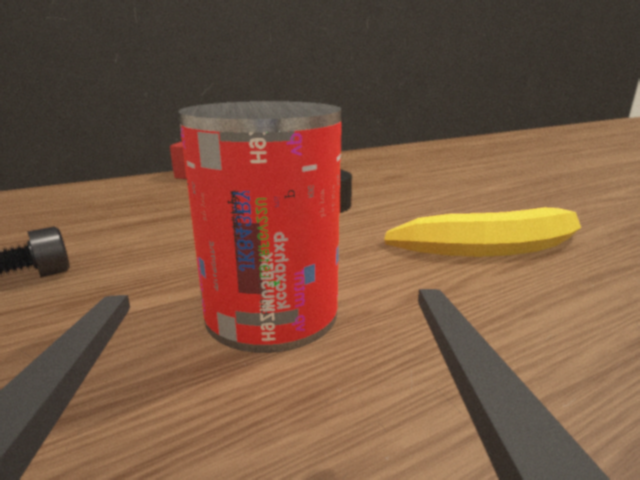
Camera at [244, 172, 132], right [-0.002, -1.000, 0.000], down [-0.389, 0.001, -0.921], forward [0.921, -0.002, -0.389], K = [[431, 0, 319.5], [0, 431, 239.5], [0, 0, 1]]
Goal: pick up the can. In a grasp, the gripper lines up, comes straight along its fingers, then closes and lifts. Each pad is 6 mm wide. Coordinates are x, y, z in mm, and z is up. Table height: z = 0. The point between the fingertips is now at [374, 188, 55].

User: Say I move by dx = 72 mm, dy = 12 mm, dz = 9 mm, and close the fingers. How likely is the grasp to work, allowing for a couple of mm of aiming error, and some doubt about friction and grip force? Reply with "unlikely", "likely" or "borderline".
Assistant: likely
